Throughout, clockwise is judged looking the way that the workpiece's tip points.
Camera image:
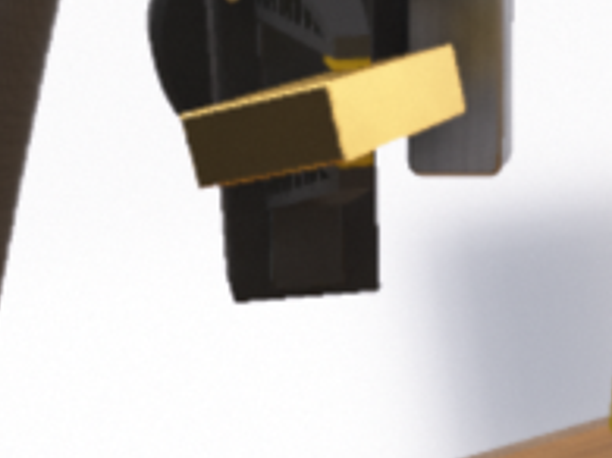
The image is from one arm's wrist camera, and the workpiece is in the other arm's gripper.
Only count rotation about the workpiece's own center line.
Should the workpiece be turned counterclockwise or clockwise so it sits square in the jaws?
Counterclockwise

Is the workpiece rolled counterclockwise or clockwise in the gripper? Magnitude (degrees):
Clockwise, 13.1°

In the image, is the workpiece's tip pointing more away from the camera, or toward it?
Toward
